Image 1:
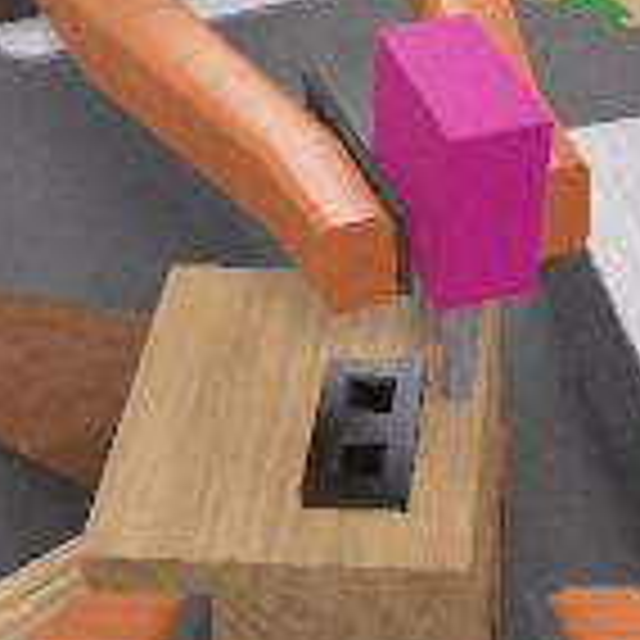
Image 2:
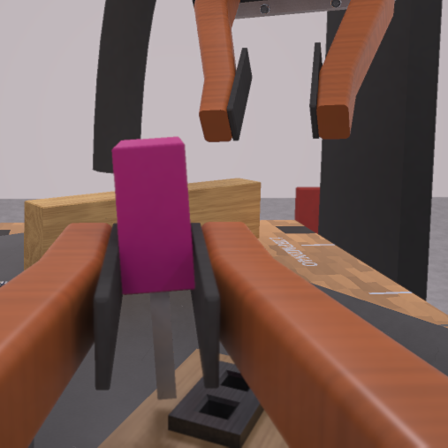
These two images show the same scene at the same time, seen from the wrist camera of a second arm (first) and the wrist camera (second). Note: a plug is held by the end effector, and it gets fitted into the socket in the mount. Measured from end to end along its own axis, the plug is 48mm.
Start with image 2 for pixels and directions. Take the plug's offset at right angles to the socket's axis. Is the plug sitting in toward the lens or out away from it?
in
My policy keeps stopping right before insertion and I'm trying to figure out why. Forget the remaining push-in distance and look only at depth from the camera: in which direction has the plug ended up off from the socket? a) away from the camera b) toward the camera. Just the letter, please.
b
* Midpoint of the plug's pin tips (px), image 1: (440, 364)
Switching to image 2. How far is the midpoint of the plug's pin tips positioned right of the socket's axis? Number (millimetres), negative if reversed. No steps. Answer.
-12.4
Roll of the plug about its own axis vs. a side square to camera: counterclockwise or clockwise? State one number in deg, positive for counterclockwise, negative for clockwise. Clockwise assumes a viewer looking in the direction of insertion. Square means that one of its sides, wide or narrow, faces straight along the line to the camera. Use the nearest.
-0.9
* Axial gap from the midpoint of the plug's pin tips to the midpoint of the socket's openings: 3.9 mm
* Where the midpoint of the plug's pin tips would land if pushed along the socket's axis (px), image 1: (441, 384)
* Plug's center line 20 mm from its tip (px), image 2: (159, 282)
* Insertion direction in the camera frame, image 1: [0.06, 0.73, 0.68]
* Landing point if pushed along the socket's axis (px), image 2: (165, 399)
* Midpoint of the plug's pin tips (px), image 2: (166, 380)
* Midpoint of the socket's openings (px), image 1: (364, 423)
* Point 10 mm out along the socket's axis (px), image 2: (228, 345)
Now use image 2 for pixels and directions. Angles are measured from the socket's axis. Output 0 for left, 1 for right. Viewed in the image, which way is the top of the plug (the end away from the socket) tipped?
0
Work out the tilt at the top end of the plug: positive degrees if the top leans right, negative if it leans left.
-5.6°
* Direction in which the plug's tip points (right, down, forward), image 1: [-0.04, 0.73, 0.68]
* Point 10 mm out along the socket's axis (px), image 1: (358, 371)
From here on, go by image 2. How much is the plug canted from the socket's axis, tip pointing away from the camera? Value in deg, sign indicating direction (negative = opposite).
-1.5
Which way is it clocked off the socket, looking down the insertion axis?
Counterclockwise
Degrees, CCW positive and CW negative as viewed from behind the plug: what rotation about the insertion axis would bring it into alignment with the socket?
-26.5°
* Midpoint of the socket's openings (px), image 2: (227, 392)
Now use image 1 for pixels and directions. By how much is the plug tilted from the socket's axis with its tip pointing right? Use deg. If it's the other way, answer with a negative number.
-5.8
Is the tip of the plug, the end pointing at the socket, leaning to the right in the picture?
No
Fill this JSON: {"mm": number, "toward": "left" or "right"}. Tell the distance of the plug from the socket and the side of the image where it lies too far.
{"mm": 11.3, "toward": "right"}
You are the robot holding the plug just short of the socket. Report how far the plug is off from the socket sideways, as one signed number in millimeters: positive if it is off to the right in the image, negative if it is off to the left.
+11.3 mm
